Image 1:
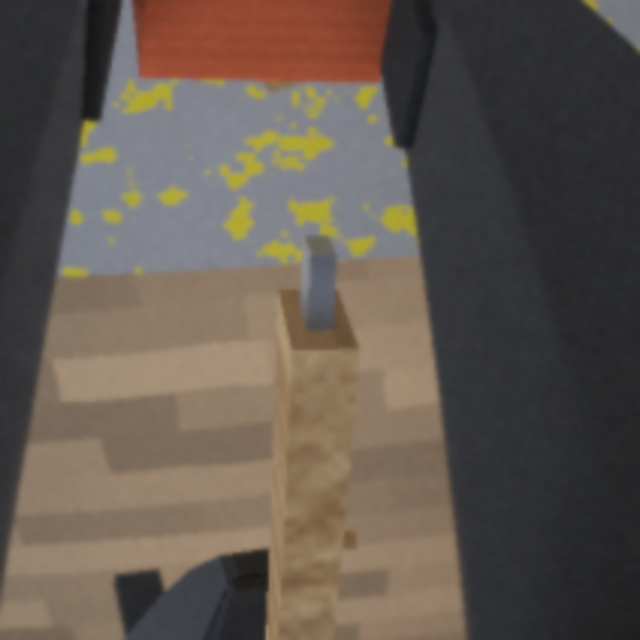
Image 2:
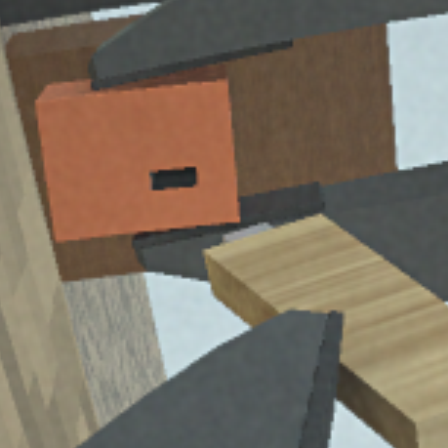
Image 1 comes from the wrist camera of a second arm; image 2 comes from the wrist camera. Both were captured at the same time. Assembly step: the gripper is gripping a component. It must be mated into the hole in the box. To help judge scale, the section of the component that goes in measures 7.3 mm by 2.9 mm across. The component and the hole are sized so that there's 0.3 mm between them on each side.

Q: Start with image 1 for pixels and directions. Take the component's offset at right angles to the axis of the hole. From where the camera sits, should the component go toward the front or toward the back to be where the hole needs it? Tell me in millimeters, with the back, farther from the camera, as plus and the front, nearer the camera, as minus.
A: +9 mm
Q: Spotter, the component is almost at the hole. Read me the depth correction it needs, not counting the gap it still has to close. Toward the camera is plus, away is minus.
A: -9 mm
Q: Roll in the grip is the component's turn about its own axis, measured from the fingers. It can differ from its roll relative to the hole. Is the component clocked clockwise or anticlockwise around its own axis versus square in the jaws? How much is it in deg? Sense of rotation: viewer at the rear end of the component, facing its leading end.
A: Anticlockwise, 15°
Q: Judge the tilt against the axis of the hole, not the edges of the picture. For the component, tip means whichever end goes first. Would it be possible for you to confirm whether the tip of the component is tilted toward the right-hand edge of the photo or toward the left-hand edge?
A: It is tilted toward the left-hand edge.
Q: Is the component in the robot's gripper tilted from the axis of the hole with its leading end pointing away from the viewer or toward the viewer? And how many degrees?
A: Away, 19°
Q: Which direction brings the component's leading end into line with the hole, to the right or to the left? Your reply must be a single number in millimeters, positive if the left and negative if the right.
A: 8
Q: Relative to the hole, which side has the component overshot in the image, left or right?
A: Right
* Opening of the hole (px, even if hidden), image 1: (280, 34)
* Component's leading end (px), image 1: (319, 244)
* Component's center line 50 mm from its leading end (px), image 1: (298, 621)
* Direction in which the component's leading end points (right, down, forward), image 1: [0.01, -0.99, -0.15]
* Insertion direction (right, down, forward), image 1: [0.07, -0.88, -0.47]
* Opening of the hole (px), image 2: (173, 178)
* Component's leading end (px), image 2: (244, 237)
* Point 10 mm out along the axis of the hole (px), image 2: (171, 194)
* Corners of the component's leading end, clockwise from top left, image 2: (221, 235), (265, 222), (268, 239), (224, 253)
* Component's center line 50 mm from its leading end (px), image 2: (402, 359)
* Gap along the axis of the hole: 20 mm
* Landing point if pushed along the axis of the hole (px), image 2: (242, 201)
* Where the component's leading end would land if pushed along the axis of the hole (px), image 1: (346, 86)
